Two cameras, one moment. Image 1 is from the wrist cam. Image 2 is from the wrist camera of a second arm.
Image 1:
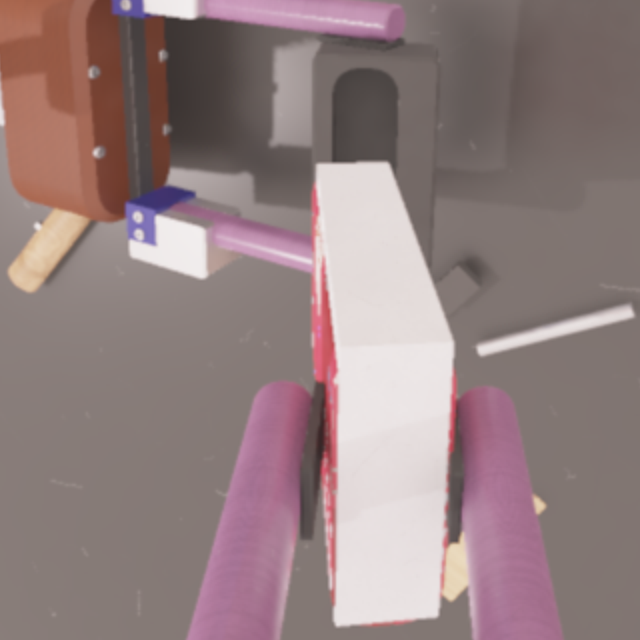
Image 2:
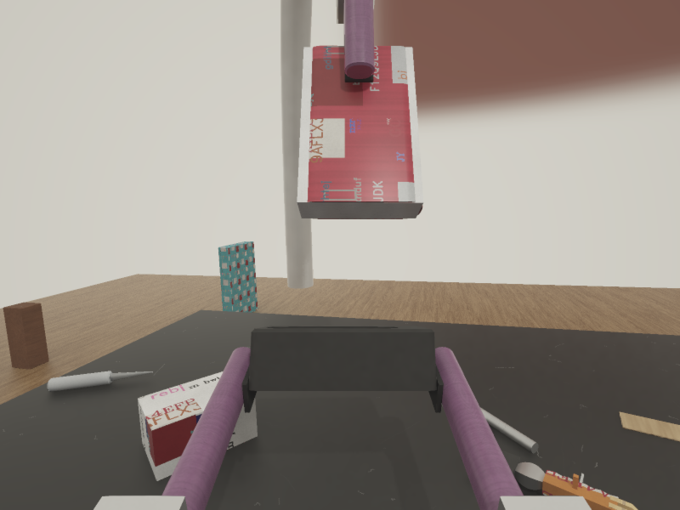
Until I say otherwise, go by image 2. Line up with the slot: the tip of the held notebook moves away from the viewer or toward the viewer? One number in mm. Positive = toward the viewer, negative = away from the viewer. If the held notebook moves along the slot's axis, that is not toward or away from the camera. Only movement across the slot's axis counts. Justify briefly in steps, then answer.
Image 2: tip at (360, 210), slot at (332, 327)
Image 1: tip at (350, 264), slot at (364, 155)
Let g be the gap along the axis, d the offset away from image 2's camera, and s the offset to the right in image 2
s ≈ 13.6 mm
In image 2 it looks 56.7 mm out along the axis: 1.0 g + 0.04 d = 56.7
In image 1 it looks 0.3 mm across the axis (right is positive): 1.0 d + 0.09 s = 0.3
Solving: g = 56.7 mm, d = -0.9 mm
So: -0.9

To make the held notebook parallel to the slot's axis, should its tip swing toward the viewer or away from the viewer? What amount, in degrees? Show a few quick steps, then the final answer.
If it were straight, the held notebook would be seen about 106° from end-on
It's seen about 114° from end-on
Its back end leans 114 - 106 = 8° away from the viewer, so its tip points toward the viewer
So: away, 8°

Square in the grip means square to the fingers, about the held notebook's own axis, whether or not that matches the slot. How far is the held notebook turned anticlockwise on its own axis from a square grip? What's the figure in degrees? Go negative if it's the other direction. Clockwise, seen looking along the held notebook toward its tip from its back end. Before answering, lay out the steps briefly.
Across its tip, its midline runs from (299, 210) to (421, 210)
Square in the fingers, that would run from (299, 210) to (421, 210)
So it's rolled about 0°
So: 0
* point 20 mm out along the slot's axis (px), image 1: (361, 175)
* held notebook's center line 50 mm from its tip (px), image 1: (368, 360)
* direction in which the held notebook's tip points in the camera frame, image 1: [-0.14, -0.29, 0.95]
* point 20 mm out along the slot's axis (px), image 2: (332, 285)
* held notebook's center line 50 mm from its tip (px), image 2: (359, 125)
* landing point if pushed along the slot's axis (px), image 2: (361, 327)
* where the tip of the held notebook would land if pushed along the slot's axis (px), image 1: (360, 192)

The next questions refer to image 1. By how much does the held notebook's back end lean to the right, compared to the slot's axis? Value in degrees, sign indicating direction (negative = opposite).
8

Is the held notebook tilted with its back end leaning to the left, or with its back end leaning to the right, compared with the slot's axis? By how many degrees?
right, 8°
